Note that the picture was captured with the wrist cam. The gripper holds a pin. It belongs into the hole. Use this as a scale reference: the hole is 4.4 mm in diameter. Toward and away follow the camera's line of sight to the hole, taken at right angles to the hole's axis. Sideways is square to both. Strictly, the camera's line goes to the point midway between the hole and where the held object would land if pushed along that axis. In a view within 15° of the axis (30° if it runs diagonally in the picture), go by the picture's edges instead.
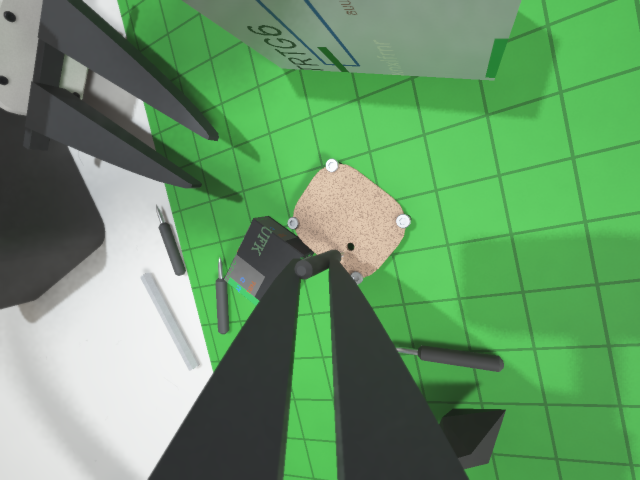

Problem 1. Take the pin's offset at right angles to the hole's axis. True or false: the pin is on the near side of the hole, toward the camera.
False

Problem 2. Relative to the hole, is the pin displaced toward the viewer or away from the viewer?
Away from the viewer

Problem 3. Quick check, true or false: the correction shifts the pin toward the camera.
True

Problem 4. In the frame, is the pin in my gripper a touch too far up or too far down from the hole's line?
down

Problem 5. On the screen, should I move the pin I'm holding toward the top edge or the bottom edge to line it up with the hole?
top

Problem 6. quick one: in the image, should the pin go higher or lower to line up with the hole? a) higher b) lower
a

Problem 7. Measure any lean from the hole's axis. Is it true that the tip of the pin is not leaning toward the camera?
Yes

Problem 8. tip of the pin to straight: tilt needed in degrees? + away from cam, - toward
-2°

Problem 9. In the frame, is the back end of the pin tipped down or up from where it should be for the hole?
up

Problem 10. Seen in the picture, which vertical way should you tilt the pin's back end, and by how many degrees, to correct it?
Down, 2°

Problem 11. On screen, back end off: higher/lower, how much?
Higher, 2°
